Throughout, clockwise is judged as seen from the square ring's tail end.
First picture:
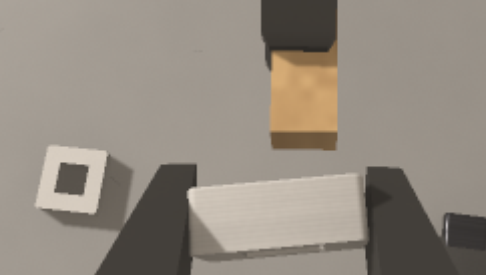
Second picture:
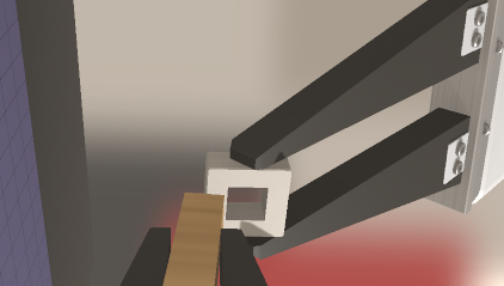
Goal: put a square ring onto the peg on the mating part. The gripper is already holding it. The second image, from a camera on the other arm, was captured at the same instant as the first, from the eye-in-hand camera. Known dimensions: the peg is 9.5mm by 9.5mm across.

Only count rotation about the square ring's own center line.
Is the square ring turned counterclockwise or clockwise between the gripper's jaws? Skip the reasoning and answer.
counterclockwise
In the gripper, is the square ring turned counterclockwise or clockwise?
counterclockwise
